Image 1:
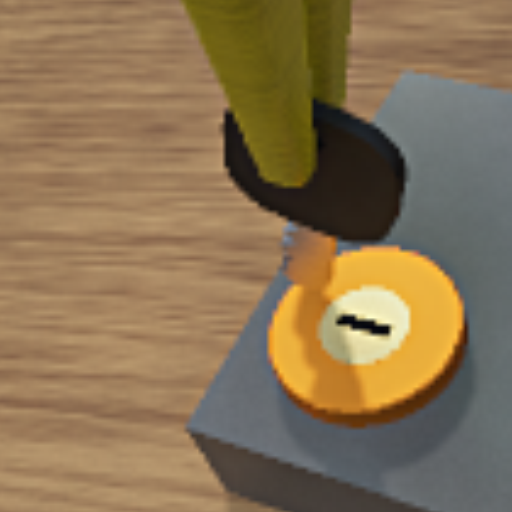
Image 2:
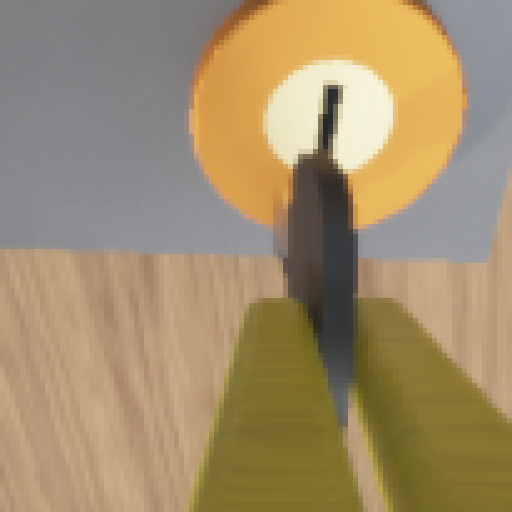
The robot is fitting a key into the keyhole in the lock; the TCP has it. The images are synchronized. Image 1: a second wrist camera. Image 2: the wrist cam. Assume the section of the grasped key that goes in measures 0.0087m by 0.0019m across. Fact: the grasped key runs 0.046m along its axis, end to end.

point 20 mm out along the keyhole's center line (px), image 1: [335, 246]
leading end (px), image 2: [281, 217]
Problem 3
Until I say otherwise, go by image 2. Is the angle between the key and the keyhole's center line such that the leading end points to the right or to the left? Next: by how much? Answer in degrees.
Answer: left, 5 degrees
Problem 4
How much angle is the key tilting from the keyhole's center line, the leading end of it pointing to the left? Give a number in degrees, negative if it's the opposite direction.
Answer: 5
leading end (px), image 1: [305, 283]
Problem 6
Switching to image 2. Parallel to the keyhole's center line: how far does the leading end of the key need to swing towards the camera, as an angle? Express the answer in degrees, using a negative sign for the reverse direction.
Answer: 17
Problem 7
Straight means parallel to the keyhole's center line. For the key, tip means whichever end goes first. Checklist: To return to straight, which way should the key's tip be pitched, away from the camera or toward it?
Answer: The tip should be pitched 17° toward the camera.
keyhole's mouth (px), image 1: [364, 325]
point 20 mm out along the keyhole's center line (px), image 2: [351, 210]
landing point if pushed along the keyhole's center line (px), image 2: [280, 214]
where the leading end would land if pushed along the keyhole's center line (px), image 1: [306, 285]
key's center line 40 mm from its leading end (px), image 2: [327, 323]
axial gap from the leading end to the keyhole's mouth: 0.6 mm
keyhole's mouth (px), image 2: [329, 119]
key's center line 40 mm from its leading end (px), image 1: [314, 135]
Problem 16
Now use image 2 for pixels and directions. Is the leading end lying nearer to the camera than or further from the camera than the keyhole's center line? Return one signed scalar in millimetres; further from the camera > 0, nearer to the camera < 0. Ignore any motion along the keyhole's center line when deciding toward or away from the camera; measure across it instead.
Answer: 11.3
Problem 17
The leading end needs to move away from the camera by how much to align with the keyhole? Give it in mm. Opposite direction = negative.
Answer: -11.3
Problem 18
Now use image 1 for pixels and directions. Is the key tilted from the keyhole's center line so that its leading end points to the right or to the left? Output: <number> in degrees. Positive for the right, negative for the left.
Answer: -13
